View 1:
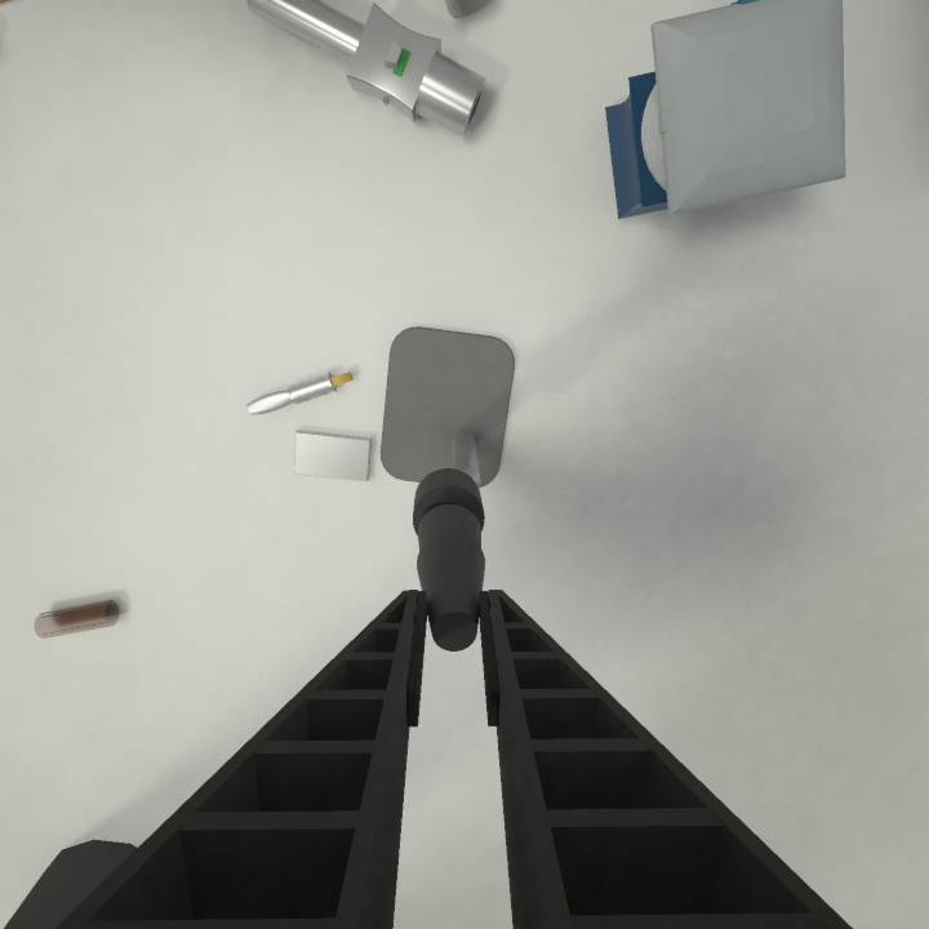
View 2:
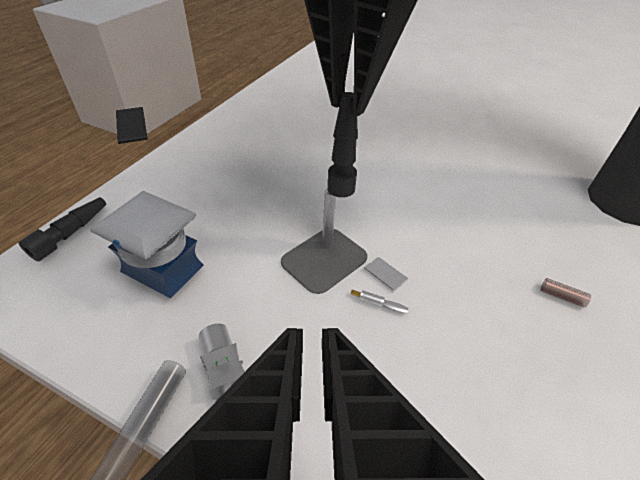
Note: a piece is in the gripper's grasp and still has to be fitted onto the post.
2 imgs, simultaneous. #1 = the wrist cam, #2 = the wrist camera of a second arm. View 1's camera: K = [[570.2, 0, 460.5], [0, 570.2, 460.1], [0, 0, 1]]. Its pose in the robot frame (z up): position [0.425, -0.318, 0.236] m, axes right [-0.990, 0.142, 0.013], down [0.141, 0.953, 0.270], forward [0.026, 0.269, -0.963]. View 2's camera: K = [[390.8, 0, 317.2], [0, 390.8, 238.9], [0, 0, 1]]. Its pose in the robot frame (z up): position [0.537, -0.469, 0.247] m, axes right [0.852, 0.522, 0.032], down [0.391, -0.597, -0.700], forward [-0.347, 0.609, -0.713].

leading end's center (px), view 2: (341, 189)
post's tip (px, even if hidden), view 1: (467, 484)
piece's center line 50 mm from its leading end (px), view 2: (346, 127)
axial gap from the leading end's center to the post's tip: 0.5 mm
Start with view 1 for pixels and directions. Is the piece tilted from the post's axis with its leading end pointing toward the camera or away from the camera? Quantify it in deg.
toward, 1.5°
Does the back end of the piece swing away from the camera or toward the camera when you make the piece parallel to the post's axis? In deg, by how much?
toward, 1.5°
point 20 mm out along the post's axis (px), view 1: (468, 506)
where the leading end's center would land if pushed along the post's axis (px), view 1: (447, 498)
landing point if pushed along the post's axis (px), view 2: (341, 189)
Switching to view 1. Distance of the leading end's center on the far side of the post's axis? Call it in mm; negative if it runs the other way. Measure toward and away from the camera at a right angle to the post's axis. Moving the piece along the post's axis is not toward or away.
4.5
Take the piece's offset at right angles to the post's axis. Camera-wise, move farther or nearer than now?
Nearer
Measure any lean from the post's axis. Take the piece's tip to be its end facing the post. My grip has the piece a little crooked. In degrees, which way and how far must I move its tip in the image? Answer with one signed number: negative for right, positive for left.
-1.5°
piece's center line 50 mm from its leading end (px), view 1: (451, 576)
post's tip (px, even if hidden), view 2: (330, 189)
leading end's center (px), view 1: (447, 499)
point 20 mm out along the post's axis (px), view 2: (332, 167)
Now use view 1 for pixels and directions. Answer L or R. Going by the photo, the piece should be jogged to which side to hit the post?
R
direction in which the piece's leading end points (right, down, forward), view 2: [-0.03, 0.73, 0.69]
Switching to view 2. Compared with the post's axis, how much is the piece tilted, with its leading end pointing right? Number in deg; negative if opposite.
0.4
